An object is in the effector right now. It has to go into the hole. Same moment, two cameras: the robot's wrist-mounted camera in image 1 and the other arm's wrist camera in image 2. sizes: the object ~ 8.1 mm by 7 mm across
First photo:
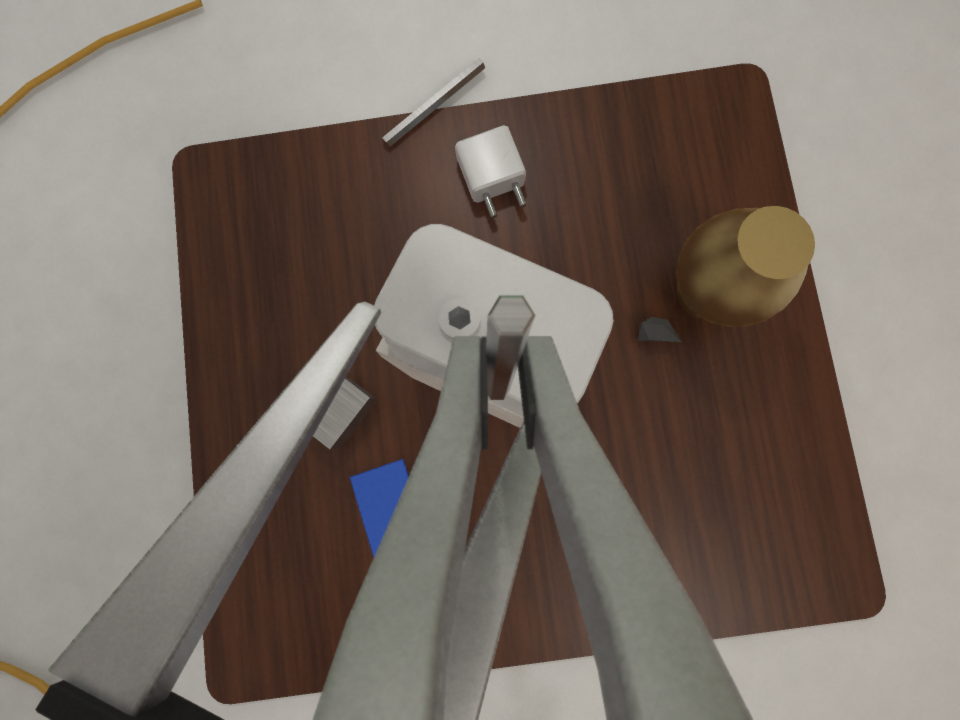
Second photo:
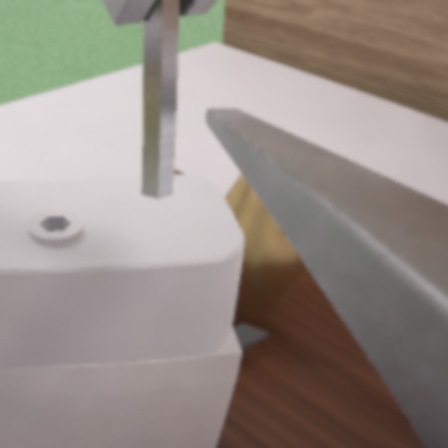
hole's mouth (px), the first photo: [459, 317]
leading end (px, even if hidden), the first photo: [497, 389]
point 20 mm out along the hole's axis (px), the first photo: [457, 300]
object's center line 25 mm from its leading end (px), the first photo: [499, 374]
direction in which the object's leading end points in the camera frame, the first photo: [0.00, 0.20, 0.98]
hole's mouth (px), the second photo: [55, 223]
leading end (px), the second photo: [156, 191]
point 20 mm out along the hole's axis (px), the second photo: [52, 158]
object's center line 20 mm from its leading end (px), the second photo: [159, 109]
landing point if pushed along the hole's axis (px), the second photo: [153, 264]
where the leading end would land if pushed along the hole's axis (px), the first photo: [495, 398]

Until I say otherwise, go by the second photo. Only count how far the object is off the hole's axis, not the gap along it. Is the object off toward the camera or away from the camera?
toward the camera

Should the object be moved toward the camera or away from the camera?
away from the camera
